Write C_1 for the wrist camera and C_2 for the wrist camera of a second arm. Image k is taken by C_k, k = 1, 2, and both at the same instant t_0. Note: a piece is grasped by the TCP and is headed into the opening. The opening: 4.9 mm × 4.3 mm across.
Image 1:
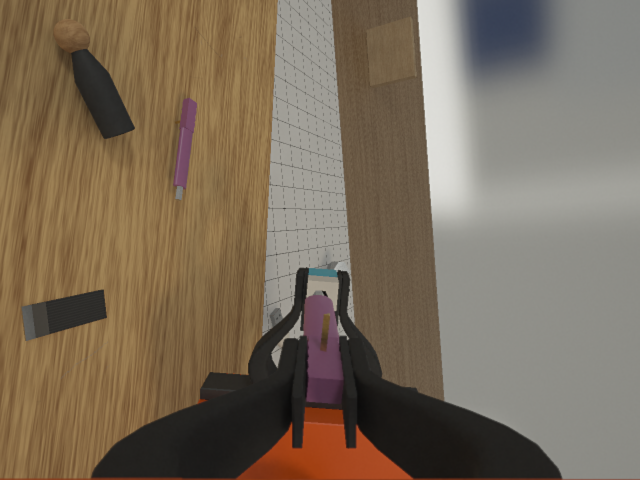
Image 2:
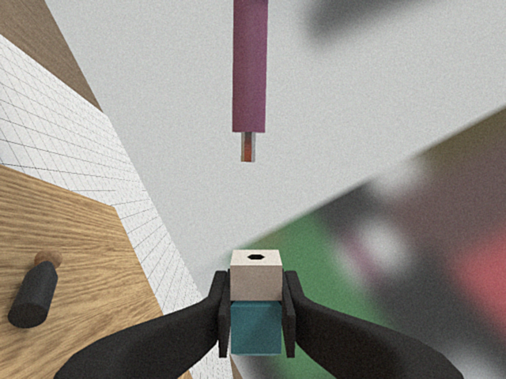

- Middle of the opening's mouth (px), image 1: (322, 295)
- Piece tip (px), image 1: (318, 295)
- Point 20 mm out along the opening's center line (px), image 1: (322, 310)
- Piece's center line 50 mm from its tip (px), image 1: (322, 351)
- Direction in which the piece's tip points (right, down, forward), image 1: [-0.02, -0.14, 0.99]
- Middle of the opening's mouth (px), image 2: (256, 256)
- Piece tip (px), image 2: (248, 161)
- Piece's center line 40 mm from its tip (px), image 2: (250, 18)
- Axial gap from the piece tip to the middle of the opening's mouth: 26 mm
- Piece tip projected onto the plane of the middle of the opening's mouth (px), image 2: (248, 248)
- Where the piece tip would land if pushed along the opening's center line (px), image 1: (318, 277)
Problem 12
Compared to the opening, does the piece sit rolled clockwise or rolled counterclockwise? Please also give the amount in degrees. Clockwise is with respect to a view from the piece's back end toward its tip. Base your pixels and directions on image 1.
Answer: Clockwise, 1°
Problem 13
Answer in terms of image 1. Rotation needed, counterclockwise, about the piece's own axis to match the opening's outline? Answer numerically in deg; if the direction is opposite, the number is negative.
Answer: 1
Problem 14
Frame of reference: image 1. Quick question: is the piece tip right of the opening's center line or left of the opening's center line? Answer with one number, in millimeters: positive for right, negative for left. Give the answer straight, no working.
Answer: -2
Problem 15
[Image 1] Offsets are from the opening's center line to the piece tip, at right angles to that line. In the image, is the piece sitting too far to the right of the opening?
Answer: No
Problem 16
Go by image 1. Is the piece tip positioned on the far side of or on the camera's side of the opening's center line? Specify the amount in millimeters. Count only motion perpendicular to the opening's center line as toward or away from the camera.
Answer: Camera's side, 8 mm
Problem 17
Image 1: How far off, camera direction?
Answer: 8 mm too close to the camera.
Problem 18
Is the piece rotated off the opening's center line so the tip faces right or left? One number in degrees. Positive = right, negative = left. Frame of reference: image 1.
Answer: -1
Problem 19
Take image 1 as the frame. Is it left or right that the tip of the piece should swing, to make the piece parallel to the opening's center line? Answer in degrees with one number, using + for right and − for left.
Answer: 1
